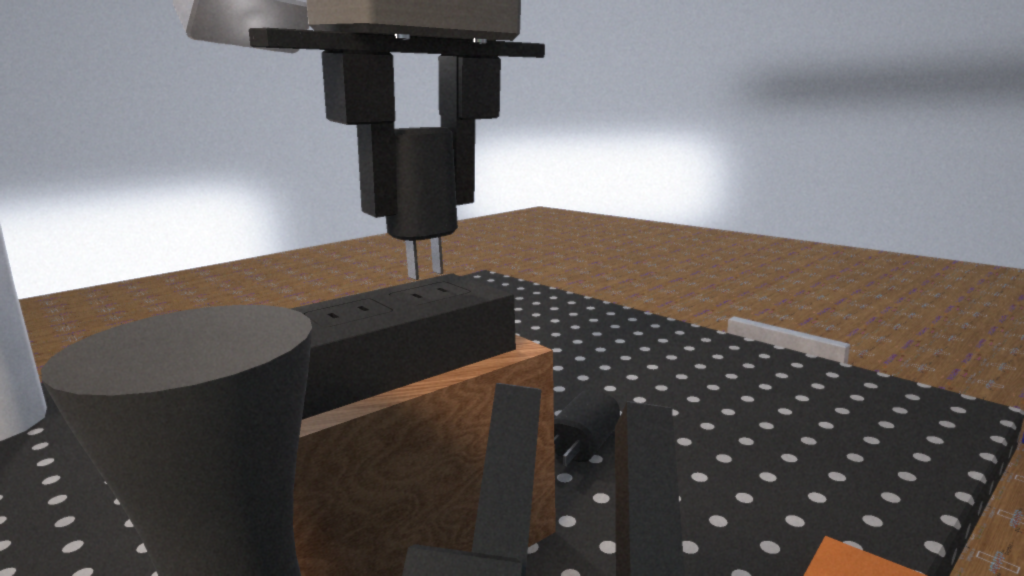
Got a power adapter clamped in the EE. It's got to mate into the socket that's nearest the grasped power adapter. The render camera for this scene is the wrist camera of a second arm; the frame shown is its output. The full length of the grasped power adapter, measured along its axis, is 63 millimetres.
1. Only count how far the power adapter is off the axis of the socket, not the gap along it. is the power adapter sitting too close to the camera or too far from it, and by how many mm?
too far from the camera, 5.1 mm
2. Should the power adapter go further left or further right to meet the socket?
right
